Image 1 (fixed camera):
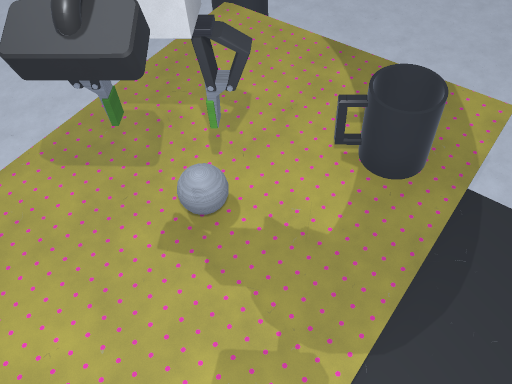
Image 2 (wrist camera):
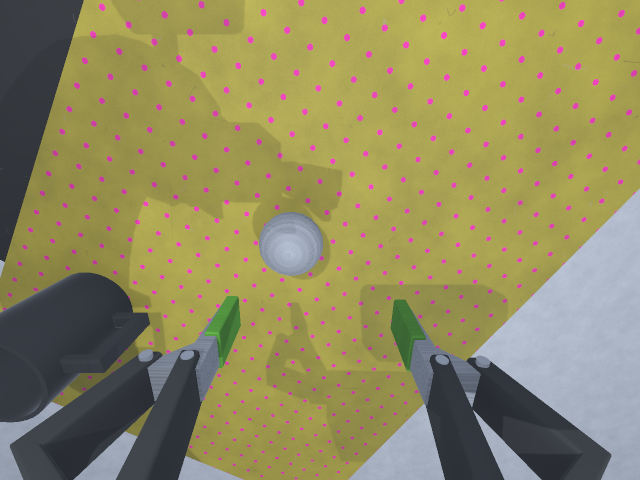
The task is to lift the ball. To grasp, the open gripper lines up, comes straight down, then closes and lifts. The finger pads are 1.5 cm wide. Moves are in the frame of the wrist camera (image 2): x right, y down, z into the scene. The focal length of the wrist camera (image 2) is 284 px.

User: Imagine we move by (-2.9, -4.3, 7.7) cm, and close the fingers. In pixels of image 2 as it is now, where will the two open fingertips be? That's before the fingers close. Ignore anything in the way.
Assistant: (230, 233) and (331, 235)

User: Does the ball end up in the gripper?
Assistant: Yes

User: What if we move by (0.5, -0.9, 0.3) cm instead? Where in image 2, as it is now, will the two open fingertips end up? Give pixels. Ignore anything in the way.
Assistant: (251, 293) and (400, 296)

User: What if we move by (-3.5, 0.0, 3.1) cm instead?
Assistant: (199, 299) and (325, 301)
